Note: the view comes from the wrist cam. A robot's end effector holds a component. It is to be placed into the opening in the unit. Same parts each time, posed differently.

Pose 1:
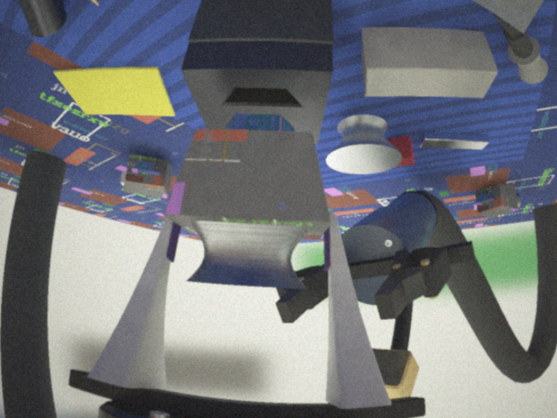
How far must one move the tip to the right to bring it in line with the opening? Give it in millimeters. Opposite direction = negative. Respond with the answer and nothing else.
0.0
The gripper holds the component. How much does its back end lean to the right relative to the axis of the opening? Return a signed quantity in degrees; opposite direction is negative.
0.0
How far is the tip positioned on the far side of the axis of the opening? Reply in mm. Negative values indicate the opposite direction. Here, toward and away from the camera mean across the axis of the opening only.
0.0
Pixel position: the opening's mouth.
(261, 97)
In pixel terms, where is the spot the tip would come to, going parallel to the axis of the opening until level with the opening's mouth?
(261, 97)

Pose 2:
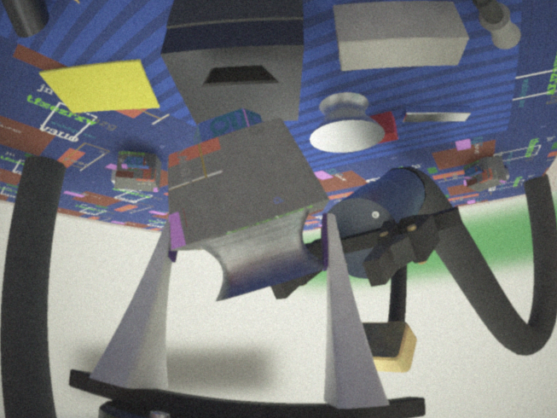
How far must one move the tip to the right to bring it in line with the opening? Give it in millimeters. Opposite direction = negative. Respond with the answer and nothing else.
4.9
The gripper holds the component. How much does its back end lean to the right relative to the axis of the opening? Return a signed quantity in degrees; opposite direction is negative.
16.8
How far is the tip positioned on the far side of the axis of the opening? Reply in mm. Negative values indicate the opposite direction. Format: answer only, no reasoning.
-2.8
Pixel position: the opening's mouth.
(238, 75)
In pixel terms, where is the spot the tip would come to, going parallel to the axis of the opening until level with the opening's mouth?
(227, 71)

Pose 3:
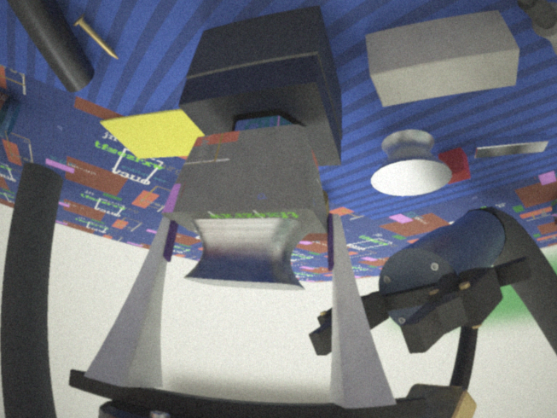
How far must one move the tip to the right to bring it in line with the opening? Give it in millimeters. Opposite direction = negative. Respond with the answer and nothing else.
-0.6
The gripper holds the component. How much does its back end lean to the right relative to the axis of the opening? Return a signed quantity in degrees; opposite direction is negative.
0.1
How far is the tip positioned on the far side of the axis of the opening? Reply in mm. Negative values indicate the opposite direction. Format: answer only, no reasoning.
-0.7
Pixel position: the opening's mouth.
(260, 121)
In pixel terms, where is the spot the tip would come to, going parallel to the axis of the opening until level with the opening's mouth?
(262, 120)

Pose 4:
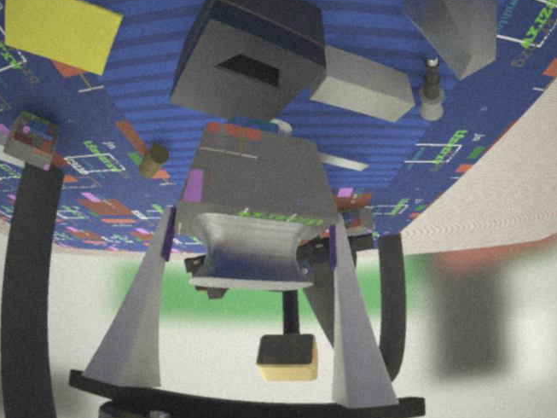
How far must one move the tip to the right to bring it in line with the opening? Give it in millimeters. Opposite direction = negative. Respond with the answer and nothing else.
-1.7
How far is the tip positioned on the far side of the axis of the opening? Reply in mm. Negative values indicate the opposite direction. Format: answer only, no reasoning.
1.6
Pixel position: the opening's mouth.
(254, 70)
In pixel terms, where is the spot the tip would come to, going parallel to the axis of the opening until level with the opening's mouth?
(257, 73)

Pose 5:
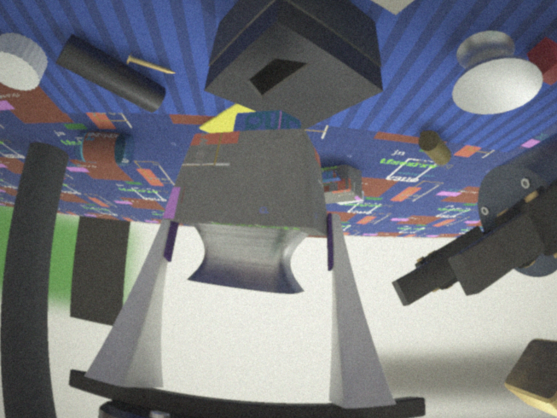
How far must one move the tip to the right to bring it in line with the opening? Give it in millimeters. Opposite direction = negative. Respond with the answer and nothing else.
2.4
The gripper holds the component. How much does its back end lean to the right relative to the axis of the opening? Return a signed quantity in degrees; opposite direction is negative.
-2.0
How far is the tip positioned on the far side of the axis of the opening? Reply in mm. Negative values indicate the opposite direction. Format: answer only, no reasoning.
-3.6
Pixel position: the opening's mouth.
(272, 76)
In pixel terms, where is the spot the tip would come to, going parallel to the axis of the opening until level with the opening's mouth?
(267, 71)

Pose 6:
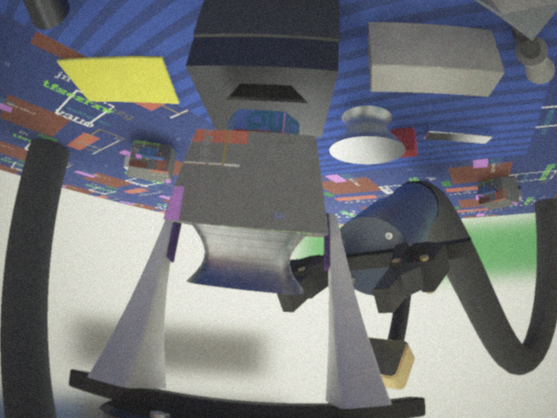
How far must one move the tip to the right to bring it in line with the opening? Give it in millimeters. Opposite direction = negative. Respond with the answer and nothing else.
0.4
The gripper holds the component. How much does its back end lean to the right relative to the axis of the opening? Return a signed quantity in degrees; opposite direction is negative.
-0.8
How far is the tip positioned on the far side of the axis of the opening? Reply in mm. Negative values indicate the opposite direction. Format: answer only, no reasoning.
-4.5
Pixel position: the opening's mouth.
(265, 93)
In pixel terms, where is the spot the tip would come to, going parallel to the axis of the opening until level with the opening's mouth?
(265, 87)

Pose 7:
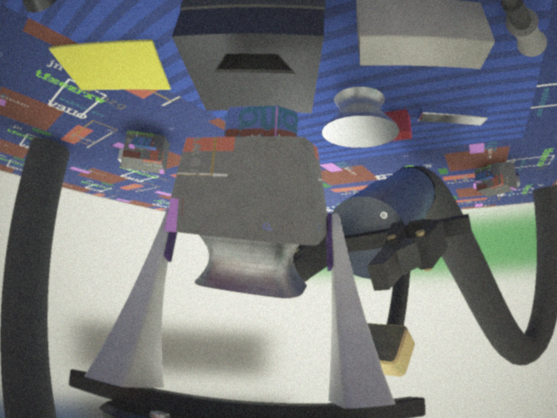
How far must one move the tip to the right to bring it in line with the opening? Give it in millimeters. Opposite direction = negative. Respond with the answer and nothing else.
-3.5
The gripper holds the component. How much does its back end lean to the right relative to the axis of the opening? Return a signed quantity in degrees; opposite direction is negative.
2.1
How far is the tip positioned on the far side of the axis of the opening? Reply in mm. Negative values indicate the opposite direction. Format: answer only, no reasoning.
-5.6
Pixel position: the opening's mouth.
(252, 63)
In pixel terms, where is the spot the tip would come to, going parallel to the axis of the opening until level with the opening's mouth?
(262, 56)
